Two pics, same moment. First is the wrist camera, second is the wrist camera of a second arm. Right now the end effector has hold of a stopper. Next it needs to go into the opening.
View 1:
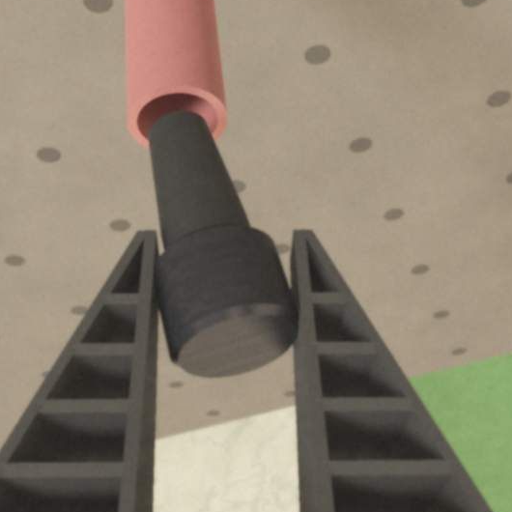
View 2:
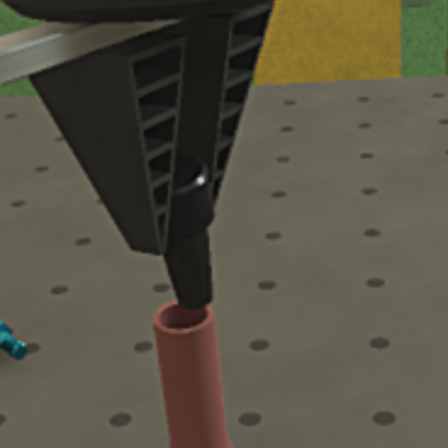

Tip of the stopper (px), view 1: (178, 132)
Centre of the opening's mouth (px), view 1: (177, 121)
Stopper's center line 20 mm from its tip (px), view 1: (205, 230)
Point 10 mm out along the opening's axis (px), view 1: (180, 167)
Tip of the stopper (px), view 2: (195, 298)
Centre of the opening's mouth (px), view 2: (183, 315)
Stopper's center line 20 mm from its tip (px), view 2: (183, 238)
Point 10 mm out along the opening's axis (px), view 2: (179, 284)
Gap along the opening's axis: 0.7 cm
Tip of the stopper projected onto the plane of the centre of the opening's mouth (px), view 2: (197, 318)
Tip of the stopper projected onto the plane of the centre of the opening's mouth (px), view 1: (176, 102)

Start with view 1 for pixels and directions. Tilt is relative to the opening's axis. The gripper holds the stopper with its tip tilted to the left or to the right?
The tip is tilted to the left.

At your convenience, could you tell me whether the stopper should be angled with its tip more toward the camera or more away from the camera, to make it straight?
Toward

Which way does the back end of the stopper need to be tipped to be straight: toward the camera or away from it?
The back end needs to be tipped away from the camera.

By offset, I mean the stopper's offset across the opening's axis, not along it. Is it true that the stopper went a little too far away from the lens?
No

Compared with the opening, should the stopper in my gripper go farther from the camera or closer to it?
It should go farther from the camera.
